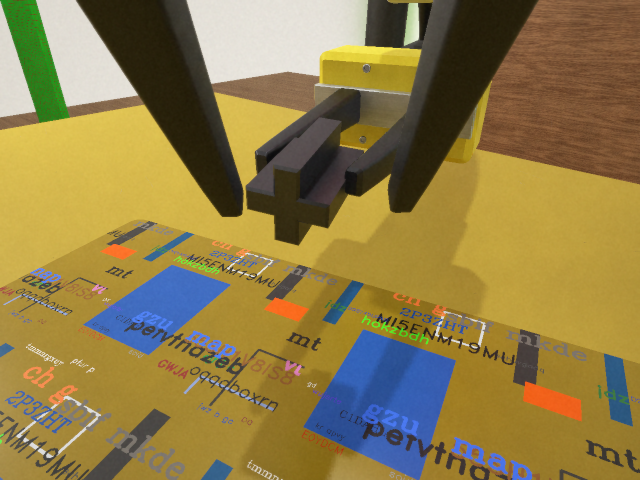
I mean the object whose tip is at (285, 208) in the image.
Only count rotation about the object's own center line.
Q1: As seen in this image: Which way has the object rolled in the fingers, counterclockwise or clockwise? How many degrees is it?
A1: clockwise, 5 deg
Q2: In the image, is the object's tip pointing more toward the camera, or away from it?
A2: toward
